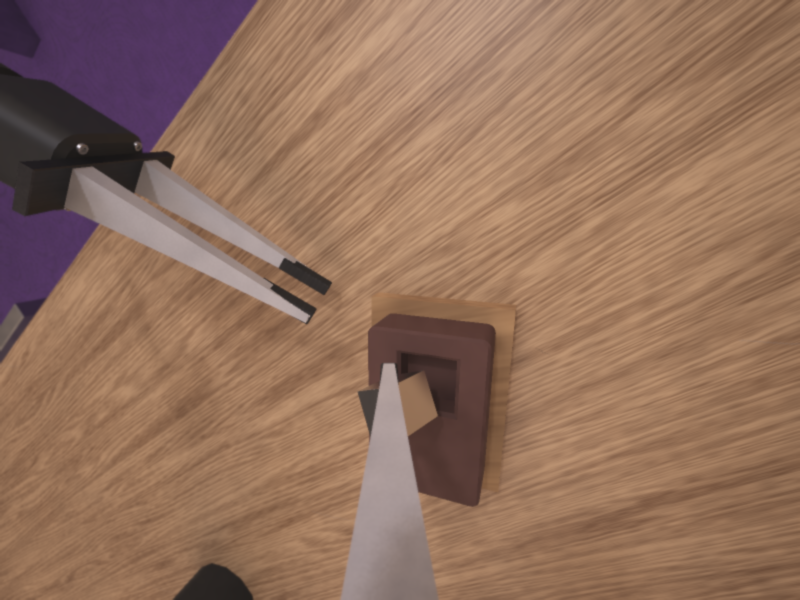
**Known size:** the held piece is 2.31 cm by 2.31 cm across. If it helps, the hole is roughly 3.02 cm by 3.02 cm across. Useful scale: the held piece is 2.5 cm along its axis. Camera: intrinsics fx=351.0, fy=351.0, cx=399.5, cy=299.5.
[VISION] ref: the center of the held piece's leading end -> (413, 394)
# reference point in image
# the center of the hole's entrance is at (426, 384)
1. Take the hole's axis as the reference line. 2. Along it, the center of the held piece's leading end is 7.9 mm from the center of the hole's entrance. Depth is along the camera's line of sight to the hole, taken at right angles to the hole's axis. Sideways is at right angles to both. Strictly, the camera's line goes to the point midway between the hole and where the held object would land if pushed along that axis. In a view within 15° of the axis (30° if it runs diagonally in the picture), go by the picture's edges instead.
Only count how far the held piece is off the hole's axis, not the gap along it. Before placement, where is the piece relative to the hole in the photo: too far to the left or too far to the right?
It's too far to the left.

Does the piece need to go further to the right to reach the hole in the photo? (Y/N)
Y

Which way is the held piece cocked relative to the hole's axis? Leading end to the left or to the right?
right

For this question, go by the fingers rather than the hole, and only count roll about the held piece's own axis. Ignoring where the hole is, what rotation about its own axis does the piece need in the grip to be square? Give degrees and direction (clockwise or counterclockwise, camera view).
25.5° clockwise

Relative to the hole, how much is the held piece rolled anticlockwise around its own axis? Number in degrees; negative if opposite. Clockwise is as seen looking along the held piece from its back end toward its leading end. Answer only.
24.3

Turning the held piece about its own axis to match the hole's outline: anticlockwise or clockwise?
clockwise

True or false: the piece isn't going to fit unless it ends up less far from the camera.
True

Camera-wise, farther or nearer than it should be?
Farther

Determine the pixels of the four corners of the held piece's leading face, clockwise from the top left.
(392, 375), (424, 370), (437, 415), (404, 417)

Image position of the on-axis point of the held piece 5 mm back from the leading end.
(407, 398)

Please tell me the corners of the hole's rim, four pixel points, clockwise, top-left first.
(399, 354), (456, 362), (453, 415), (399, 405)

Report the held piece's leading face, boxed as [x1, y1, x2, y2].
[392, 370, 437, 417]

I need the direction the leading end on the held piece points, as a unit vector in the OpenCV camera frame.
[0.66, -0.15, 0.74]

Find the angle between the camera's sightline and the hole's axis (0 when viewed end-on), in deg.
30.8

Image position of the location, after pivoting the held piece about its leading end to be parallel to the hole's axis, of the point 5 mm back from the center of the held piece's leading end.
(411, 399)

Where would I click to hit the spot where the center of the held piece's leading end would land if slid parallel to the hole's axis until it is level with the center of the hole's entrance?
(418, 387)
